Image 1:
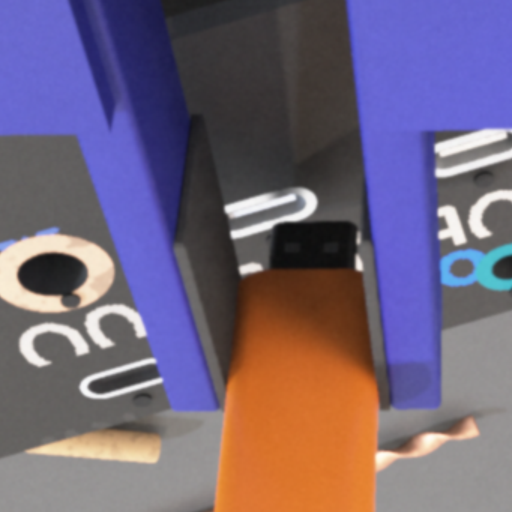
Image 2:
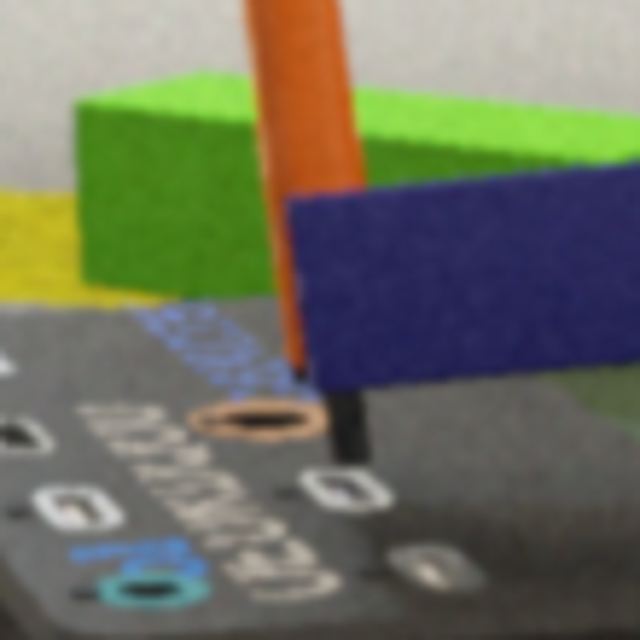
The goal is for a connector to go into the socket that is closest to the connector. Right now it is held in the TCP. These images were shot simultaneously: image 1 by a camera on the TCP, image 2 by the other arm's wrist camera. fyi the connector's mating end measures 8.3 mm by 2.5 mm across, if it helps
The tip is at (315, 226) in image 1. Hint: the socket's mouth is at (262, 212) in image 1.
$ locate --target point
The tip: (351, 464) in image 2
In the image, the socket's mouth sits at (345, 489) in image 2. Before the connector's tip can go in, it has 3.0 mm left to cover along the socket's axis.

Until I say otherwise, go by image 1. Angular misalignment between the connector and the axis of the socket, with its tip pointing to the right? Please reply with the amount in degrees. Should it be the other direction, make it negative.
11
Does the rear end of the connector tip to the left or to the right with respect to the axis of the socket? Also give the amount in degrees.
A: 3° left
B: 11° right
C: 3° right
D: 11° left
D
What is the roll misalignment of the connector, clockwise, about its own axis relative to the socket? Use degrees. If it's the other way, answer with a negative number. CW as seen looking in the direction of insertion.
11
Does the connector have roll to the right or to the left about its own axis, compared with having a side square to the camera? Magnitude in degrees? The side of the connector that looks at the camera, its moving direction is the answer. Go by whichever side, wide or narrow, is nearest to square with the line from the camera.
8° left
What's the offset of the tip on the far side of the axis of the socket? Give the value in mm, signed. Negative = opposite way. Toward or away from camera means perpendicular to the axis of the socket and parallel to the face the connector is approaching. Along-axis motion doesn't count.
-0.2
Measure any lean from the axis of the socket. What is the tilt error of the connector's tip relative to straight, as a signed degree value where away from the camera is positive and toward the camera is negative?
-4°
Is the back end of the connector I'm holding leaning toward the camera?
No.
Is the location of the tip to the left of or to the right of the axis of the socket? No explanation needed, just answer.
Right
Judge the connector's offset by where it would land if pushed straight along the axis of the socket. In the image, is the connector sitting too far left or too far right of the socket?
Right
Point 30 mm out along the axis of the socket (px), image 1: (301, 476)
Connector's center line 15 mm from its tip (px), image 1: (305, 361)
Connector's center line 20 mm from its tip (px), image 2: (313, 174)
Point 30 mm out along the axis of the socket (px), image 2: (326, 67)
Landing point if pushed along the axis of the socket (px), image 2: (353, 506)
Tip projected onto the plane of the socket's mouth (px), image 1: (310, 203)
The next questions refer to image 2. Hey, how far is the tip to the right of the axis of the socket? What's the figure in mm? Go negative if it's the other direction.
0.5
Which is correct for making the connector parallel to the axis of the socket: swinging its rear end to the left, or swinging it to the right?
Right
